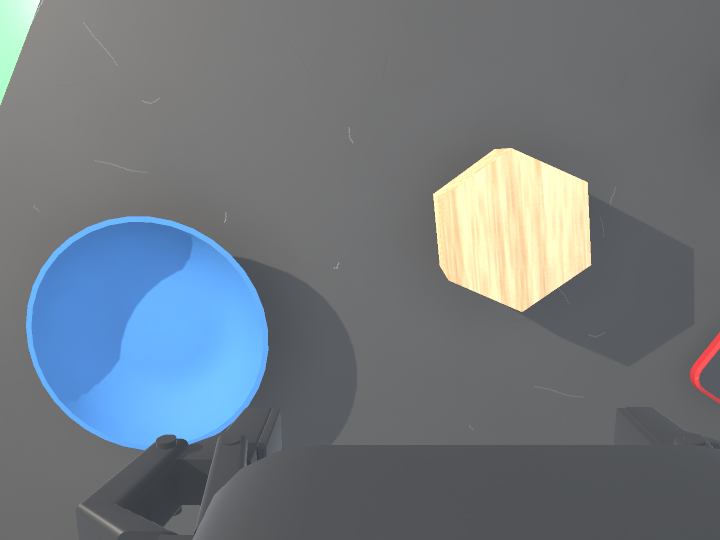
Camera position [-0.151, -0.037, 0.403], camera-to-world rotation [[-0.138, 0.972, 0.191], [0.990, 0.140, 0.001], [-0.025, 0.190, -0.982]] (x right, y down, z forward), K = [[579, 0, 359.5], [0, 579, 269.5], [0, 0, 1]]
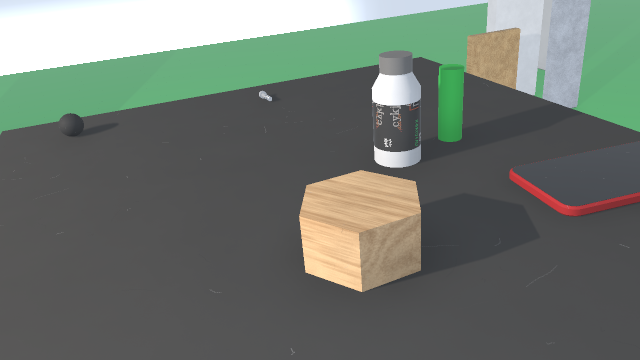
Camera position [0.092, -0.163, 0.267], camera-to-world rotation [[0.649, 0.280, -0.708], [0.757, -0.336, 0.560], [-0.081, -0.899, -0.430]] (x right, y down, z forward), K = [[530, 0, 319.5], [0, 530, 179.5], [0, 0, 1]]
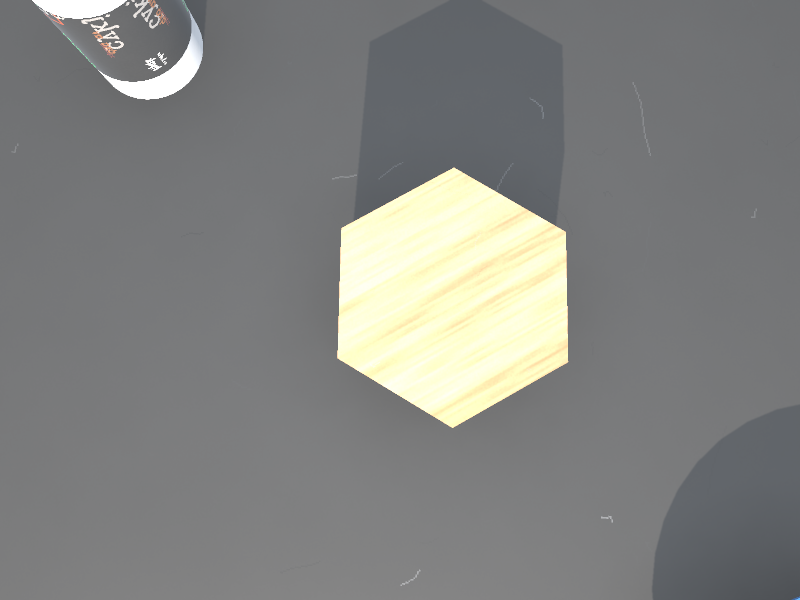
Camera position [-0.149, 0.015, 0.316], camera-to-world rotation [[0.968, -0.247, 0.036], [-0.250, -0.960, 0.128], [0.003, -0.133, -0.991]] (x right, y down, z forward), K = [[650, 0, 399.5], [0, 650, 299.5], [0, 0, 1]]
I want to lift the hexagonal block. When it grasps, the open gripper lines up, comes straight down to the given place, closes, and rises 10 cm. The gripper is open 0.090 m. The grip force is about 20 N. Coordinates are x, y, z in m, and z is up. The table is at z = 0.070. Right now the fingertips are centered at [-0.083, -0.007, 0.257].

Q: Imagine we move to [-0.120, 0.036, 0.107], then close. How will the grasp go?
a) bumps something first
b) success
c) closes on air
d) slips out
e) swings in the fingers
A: b

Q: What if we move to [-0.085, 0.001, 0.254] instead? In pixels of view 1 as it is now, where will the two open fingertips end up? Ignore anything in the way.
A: [315, 420] and [644, 419]

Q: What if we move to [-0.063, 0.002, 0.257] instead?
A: [306, 497] and [631, 498]

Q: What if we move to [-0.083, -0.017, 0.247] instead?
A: [255, 407] and [568, 406]

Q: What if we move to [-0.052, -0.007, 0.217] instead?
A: [289, 456] and [548, 456]
